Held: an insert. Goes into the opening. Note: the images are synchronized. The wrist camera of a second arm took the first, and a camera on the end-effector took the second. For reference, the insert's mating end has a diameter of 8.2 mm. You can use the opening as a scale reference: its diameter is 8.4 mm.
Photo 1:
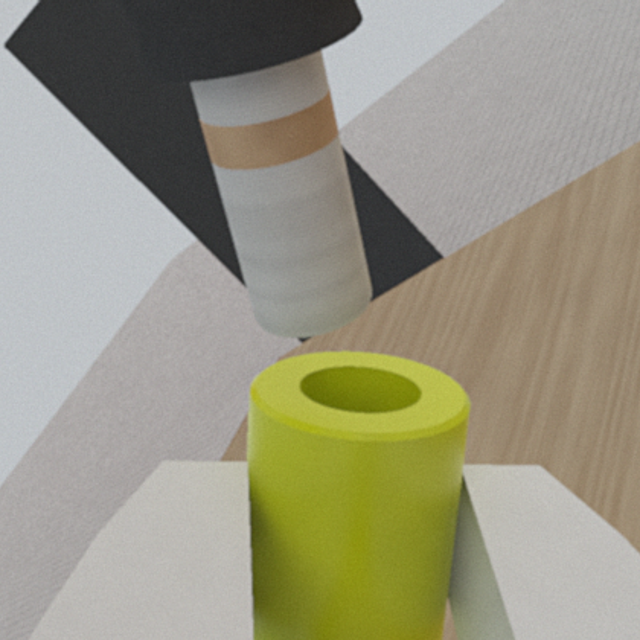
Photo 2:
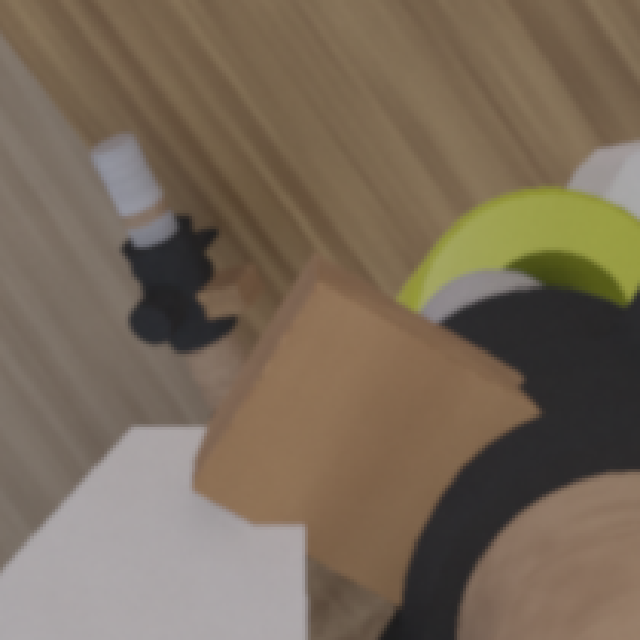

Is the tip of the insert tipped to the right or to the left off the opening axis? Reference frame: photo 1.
right

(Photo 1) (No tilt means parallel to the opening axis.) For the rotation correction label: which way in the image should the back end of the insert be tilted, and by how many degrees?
Right, 15°

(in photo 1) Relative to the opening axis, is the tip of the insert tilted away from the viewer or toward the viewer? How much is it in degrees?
away, 11 deg

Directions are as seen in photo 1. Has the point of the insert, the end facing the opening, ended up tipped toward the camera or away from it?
Away from it

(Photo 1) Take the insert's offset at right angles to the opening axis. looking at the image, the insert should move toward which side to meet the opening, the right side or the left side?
the right side

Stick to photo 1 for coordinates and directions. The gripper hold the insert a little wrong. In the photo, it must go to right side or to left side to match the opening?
Right side

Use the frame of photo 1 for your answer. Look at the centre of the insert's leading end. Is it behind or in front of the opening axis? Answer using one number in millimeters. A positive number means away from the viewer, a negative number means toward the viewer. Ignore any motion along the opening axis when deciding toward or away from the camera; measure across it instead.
2.2
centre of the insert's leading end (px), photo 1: [314, 308]
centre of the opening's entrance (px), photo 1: [360, 388]
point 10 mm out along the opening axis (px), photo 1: [371, 245]
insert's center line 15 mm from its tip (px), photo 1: [263, 96]
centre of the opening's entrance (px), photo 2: [554, 330]
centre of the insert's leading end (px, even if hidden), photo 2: [490, 350]
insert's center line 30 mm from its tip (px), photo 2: [583, 544]
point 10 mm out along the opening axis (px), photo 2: [587, 310]
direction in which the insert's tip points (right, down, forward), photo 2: [-0.10, -0.16, 0.98]
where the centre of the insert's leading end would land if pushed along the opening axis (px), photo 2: [479, 358]
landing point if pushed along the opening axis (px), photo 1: [310, 373]
